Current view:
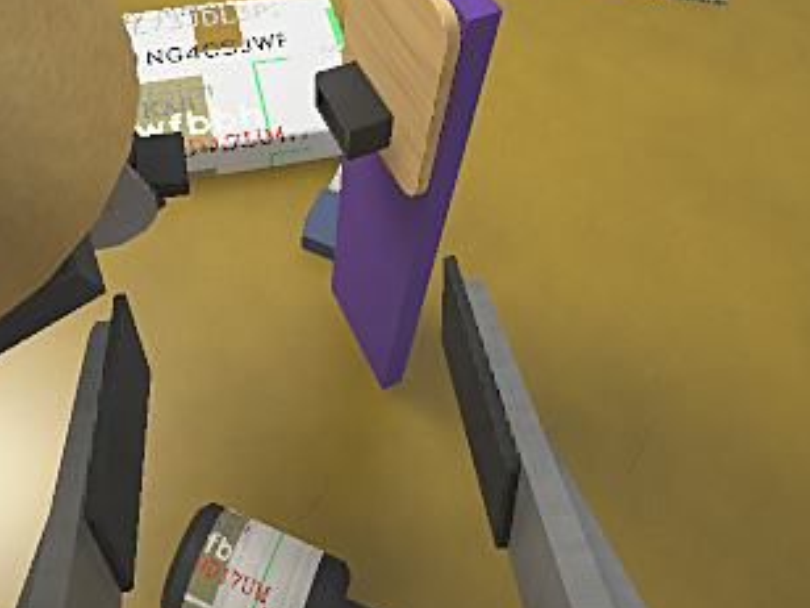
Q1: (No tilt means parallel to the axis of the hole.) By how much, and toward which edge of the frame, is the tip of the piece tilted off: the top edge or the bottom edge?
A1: 12° toward the bottom edge
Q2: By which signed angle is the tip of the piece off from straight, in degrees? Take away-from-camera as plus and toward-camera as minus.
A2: -6°
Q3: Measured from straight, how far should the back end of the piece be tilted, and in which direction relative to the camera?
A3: 6°, toward the camera
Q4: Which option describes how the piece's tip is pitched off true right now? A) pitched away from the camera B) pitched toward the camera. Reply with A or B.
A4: B
